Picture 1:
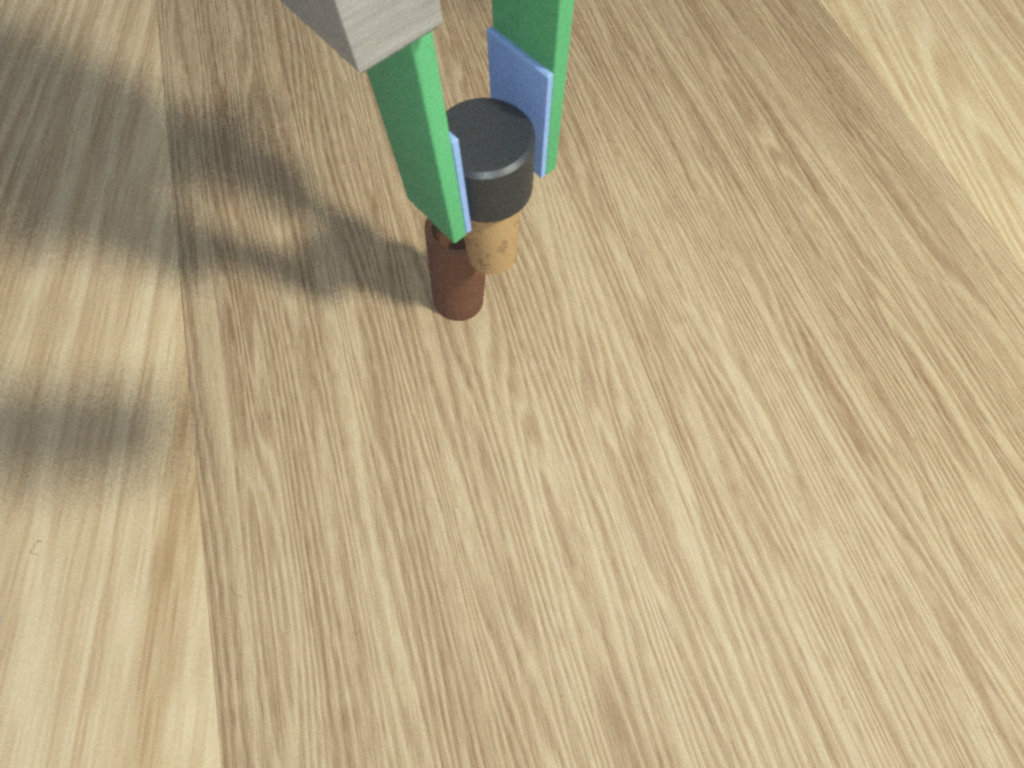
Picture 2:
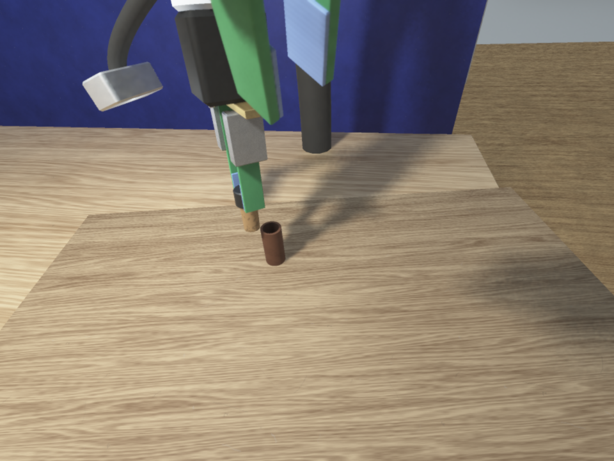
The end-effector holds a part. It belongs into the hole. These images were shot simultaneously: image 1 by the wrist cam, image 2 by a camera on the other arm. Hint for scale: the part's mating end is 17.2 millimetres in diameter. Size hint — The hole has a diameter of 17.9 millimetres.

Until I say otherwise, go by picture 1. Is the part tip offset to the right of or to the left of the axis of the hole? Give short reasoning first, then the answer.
Lower end at (492, 252), hole at (457, 228)
Gap along the axis ≈ 7.9 mm
Pushed straight in, it lands at (491, 267)
Its miss has a component of 35.4 px right
Scale that way ≈ 2.91 px/mm
Offset = 35.4 / 2.91 = 12.2 mm
=> Right

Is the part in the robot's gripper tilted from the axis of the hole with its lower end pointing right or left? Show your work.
Lower end at (492, 252)
30 mm back along its center line: (486, 184)
If it were straight, that would be at (500, 182)
The difference has a component of 13.2 px left
At about 3.84 px/mm, that's 13.2 / 3.84 = 3.4 mm
Its back end leans asin(3.4 / 30) = 7° that way, so its lower end points right
=> Right

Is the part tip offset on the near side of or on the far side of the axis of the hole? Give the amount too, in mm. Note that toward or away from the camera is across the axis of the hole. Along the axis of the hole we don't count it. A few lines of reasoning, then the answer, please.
Picture 1: lower end at (492, 252), hole at (457, 228)
Picture 2: lower end at (252, 227), hole at (270, 227)
Let g be the gap along the axis, d the offset away from picture 1's camera, and s the offset to the right in picture 1
s ≈ 12.2 mm
In picture 1 it looks -7.2 mm out along the axis: 0.63 g + 0.78 d - 0.05 s = -7.2
In picture 2 it looks 3.2 mm out along the axis: 0.77 g - 0.28 d - 0.58 s = 3.2
Solving: g = 7.9 mm, d = -14.9 mm
=> 14.9 mm to the near side

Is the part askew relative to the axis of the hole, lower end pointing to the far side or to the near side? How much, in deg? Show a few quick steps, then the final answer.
Lower end at (492, 252)
30 mm back along its center line: (486, 184)
If it were straight, that would be at (500, 182)
The difference has a component of 2.3 px to the near side
At about 3.01 px/mm, that's 2.3 / 3.01 = 0.8 mm
Its back end leans asin(0.8 / 30) = 2° that way, so its lower end points to the far side
=> 2° to the far side
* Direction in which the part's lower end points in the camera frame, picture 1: [0.01, 0.32, 0.95]
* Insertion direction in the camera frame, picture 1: [-0.11, 0.34, 0.94]
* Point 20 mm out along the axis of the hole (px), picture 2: (268, 213)
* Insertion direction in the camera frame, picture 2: [0.05, 0.75, 0.66]
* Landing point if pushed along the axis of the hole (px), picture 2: (253, 233)
